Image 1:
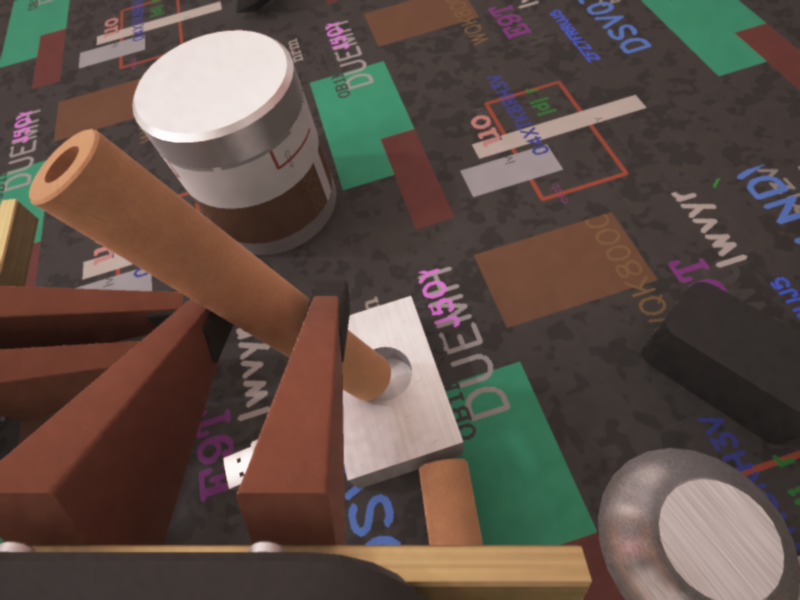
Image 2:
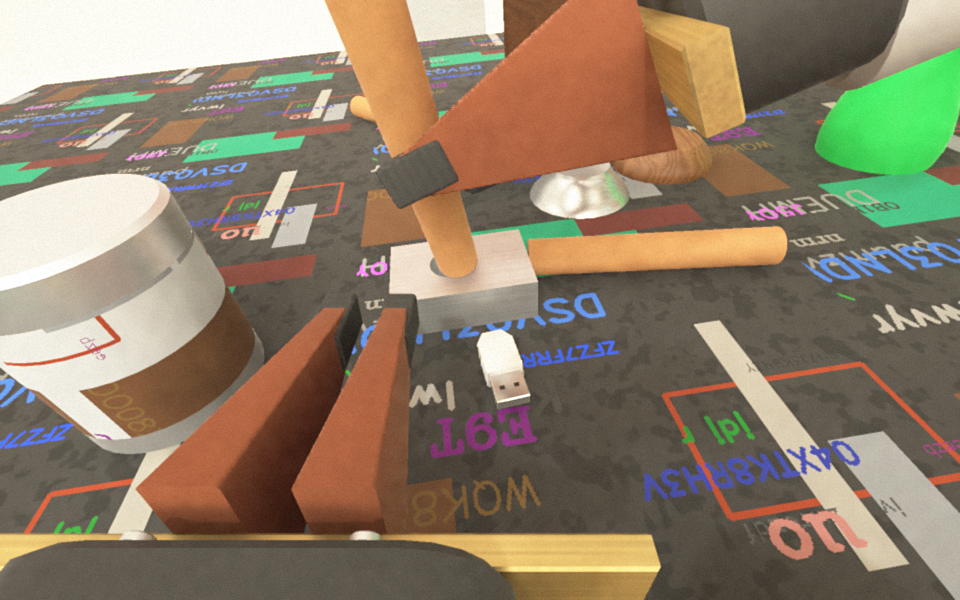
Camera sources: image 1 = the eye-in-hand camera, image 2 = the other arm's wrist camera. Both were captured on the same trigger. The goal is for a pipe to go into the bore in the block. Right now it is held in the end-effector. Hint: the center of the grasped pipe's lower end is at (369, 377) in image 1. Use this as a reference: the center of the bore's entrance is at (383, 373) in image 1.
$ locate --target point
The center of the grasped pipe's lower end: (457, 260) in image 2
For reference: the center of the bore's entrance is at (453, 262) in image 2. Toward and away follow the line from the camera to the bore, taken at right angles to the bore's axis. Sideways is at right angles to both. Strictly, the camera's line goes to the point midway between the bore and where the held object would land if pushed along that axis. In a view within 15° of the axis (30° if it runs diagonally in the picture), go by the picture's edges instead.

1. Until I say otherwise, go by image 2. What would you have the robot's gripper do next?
Tilt the pipe's top 7° to the right and 18° further from the camera, pivoting on its tip. Shift the pipe 1.8 mm to the left and 5.0 mm further from the camera. Then push it straight in.
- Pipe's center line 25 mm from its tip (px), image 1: (331, 350)
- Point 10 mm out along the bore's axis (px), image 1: (379, 363)
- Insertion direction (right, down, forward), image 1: [0.12, 0.49, 0.87]
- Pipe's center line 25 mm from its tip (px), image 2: (444, 222)
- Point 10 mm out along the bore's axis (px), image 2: (450, 243)
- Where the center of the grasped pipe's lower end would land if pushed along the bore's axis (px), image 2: (458, 268)
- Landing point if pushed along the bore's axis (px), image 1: (371, 381)

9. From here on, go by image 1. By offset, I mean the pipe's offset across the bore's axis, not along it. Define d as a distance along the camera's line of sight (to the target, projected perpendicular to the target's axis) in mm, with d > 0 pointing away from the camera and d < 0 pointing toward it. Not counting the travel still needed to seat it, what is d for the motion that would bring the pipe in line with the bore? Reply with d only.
1.1

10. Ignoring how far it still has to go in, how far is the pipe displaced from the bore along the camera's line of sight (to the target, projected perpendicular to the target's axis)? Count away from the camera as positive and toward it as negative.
-1.1 mm
